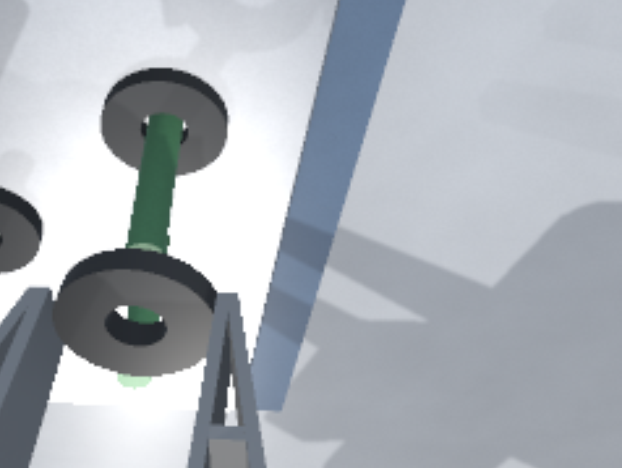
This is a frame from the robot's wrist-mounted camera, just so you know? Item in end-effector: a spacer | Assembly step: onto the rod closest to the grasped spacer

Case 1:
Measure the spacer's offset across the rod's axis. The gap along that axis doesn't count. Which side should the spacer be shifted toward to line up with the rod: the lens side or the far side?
the far side
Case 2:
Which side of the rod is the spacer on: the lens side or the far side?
the lens side
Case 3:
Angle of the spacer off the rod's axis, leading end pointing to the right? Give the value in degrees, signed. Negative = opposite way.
4.5
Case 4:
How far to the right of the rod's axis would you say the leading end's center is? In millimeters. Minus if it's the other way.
0.7
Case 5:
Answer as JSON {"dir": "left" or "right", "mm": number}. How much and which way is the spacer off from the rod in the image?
{"dir": "right", "mm": 0.7}
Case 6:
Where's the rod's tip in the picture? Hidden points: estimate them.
(144, 257)
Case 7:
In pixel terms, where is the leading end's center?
(141, 303)
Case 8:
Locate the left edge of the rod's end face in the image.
(123, 254)
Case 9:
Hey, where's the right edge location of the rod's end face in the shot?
(164, 259)
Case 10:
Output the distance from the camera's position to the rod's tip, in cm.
14.0 cm
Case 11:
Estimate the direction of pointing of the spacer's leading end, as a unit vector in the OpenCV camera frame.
[-0.01, -0.62, 0.78]
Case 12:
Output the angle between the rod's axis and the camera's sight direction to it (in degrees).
49.2
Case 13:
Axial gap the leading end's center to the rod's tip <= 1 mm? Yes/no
no
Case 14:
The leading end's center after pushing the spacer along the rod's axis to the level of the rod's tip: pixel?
(150, 245)
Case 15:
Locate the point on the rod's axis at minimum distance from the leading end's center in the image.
(135, 314)
